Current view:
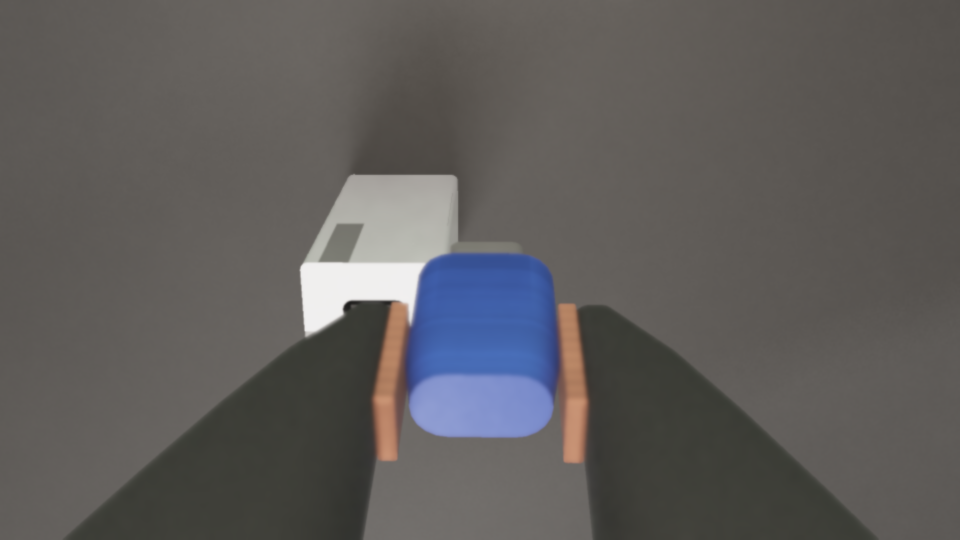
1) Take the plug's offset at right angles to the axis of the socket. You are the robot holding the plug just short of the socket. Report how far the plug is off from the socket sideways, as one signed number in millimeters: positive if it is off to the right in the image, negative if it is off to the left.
+12.2 mm
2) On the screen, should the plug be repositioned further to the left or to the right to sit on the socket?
It should be repositioned further to the left.
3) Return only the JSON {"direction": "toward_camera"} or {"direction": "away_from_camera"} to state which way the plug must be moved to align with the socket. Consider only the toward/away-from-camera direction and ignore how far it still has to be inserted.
{"direction": "away_from_camera"}
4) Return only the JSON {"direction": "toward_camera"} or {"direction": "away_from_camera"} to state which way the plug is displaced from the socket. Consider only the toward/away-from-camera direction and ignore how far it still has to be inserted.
{"direction": "toward_camera"}
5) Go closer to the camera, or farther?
Farther.
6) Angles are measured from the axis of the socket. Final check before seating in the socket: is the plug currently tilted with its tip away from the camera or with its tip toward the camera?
It is tilted with its tip 9° toward the camera.
